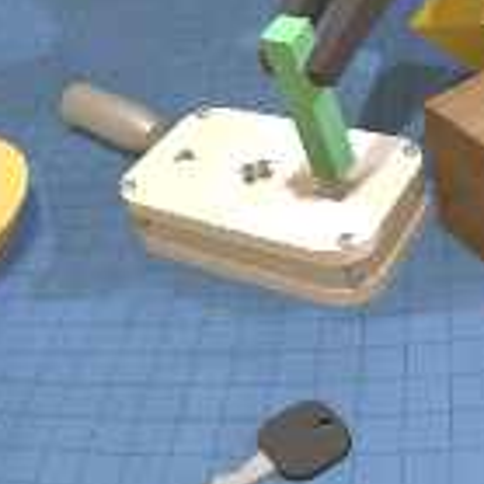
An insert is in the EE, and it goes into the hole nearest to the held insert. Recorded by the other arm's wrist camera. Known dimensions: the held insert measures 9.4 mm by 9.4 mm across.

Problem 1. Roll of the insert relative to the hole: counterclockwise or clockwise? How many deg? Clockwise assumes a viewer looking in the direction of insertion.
Can't tell exactly from this view: probably between 29.0° clockwise and 13.0° counterclockwise. A closer look or another angle would help.
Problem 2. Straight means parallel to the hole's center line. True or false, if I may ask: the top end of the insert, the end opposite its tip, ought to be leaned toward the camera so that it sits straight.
False
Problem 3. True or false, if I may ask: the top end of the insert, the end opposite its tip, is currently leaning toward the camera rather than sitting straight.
True
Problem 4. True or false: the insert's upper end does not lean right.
true
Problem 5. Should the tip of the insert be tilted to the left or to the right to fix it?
The tip should be tilted to the left.
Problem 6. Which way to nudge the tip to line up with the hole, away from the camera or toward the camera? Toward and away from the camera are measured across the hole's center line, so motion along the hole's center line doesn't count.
Toward
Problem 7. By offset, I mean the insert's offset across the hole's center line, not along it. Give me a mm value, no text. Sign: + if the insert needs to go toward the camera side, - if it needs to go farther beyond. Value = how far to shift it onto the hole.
3.6
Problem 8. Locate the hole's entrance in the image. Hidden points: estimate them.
[334, 187]
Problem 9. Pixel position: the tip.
[335, 168]
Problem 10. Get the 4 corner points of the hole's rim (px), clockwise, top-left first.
[327, 174], [357, 180], [341, 201], [311, 195]
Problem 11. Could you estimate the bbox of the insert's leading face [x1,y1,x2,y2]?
[314, 154, 356, 184]
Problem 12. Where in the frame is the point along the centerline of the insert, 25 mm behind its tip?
[313, 108]
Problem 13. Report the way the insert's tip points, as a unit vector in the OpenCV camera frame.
[0.26, 0.76, 0.60]
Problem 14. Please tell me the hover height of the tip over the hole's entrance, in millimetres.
4.0
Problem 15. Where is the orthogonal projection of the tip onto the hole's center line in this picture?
[332, 177]
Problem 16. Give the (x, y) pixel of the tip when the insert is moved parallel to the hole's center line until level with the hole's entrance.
[337, 179]
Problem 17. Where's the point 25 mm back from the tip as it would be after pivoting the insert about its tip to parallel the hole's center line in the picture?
[320, 97]
